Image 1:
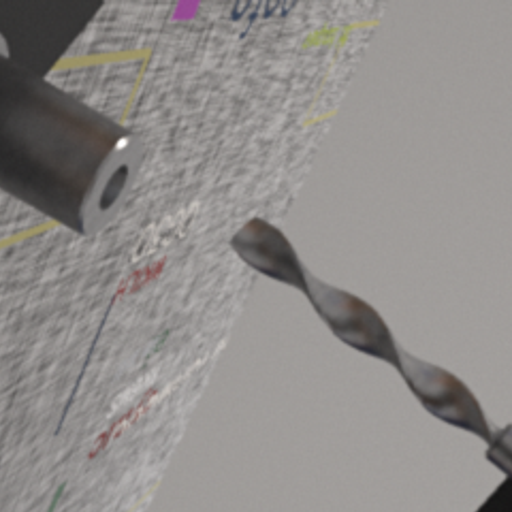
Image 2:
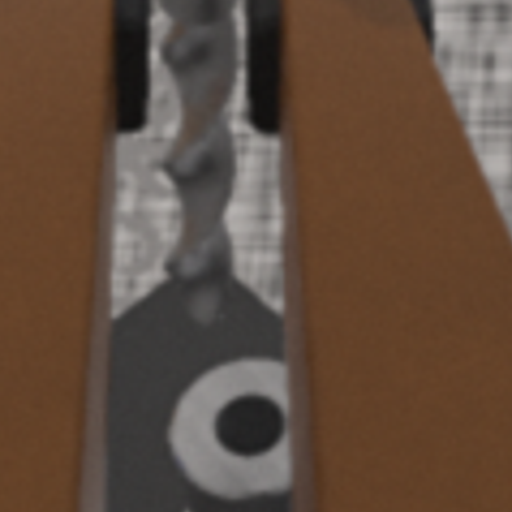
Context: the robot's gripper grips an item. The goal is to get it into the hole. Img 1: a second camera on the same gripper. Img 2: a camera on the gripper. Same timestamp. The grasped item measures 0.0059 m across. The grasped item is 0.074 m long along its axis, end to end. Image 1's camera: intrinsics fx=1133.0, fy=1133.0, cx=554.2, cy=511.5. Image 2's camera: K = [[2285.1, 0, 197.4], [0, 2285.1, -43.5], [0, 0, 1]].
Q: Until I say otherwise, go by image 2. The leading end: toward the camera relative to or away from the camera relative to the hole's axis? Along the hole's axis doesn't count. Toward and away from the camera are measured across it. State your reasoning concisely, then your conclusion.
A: Image 2: leading end at (197, 297), hole at (249, 425)
Image 1: leading end at (242, 230), hole at (113, 187)
Let g be the gap along the axis, d the offset away from image 2's camera, and s the offset to the right in image 2
s ≈ -1.9 mm
In image 2 it looks 11.0 mm out along the axis: 0.54 g + 0.84 d + 0.01 s = 11.0
In image 1 it looks 15.0 mm out along the axis: 0.96 g + 0.23 d + 0.18 s = 15.0
Solving: g = 15.2 mm, d = 3.4 mm
Final answer: away

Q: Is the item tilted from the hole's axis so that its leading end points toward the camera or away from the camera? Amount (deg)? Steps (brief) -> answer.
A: Leading end at (197, 297)
30 mm back along its center line: (197, 87)
If it were straight, that would be at (143, 59)
The difference has a component of 36.1 px toward the camera
At about 10.33 px/mm, that's 36.1 / 10.33 = 3.5 mm
Its back end leans asin(3.5 / 30) = 7° that way, so its leading end points away from the camera
Final answer: away, 7°

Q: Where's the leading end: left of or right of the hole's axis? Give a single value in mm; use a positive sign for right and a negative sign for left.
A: -1.9

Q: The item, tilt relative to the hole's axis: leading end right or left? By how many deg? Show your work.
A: Leading end at (197, 297)
30 mm back along its center line: (197, 87)
If it were straight, that would be at (143, 59)
The difference has a component of 47.2 px right
At about 13.79 px/mm, that's 47.2 / 13.79 = 3.4 mm
Its back end leans asin(3.4 / 30) = 7° that way, so its leading end points left
Final answer: left, 7°
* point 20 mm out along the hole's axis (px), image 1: (261, 273)
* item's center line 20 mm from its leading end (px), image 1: (369, 333)
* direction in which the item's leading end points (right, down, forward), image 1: [-0.77, -0.63, -0.14]
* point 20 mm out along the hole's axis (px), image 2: (220, 290)
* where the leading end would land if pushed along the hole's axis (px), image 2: (221, 398)
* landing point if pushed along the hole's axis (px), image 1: (131, 164)

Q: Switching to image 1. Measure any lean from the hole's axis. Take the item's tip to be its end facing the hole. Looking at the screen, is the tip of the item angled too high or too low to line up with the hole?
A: Too high
